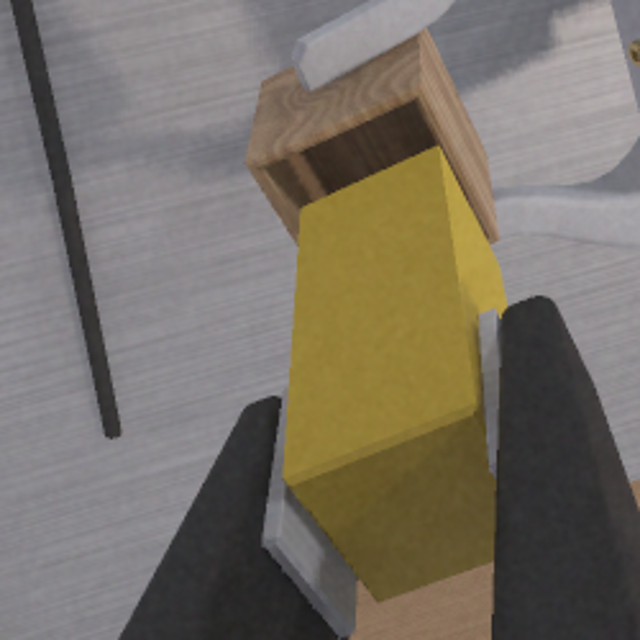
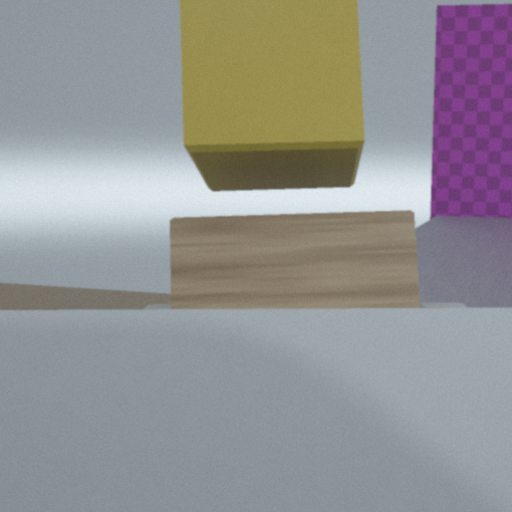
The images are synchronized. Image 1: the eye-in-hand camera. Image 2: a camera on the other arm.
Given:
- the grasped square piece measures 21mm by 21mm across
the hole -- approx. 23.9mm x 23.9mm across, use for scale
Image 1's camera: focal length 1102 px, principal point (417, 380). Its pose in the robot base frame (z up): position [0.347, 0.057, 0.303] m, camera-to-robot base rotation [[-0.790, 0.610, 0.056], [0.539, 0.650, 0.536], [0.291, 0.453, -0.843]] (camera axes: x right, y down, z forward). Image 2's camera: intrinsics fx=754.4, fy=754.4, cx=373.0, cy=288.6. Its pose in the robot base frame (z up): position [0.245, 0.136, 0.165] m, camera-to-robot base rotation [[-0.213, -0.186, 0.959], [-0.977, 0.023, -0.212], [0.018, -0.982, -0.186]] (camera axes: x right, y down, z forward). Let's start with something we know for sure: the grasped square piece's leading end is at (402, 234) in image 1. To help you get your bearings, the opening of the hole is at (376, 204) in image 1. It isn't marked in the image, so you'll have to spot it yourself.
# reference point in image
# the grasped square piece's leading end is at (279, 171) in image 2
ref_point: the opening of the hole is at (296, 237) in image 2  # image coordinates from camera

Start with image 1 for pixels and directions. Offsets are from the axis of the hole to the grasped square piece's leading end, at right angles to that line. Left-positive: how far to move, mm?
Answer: 4 mm
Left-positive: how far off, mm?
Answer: -4 mm
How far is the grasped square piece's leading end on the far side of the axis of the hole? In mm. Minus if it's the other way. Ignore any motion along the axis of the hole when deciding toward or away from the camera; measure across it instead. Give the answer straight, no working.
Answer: 0
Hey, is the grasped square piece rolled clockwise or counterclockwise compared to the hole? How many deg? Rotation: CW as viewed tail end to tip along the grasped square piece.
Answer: 0°
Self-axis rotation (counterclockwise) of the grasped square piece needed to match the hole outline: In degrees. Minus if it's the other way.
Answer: 0
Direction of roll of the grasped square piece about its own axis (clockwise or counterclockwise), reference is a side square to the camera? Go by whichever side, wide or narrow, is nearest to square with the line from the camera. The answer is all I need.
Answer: counterclockwise
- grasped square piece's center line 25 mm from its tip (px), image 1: (409, 338)
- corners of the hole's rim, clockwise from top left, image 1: (264, 170), (414, 102), (482, 236), (341, 295)
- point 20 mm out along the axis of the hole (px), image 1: (375, 280)
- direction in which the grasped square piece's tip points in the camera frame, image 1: [-0.05, -0.62, 0.79]
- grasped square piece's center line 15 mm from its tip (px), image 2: (274, 61)
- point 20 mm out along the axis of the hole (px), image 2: (290, 93)
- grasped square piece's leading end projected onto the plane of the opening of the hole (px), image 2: (281, 232)
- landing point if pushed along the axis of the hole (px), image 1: (401, 205)
